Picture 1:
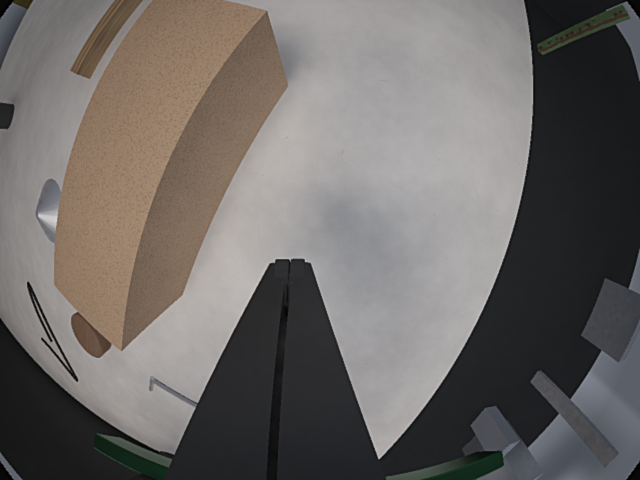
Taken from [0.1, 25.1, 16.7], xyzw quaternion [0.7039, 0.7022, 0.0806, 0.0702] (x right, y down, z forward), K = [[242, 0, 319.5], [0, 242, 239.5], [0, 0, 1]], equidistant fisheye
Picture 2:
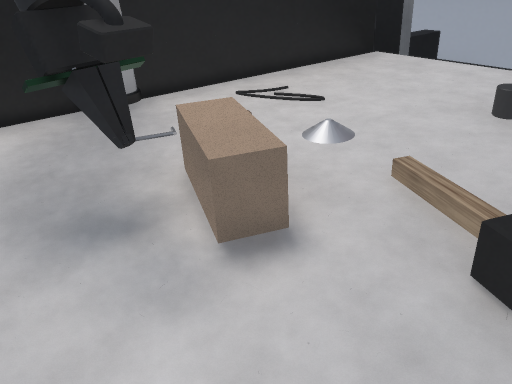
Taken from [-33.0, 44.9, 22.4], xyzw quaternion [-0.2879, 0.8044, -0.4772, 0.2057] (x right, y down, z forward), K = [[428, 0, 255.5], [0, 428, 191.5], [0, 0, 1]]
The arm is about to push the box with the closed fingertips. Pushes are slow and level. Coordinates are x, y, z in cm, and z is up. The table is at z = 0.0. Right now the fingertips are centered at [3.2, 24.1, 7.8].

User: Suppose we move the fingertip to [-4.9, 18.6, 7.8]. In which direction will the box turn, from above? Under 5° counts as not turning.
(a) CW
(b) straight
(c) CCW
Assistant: c

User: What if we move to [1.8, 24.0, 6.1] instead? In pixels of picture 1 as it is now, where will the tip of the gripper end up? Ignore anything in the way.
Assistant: [293, 225]

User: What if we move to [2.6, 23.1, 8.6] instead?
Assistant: [262, 259]
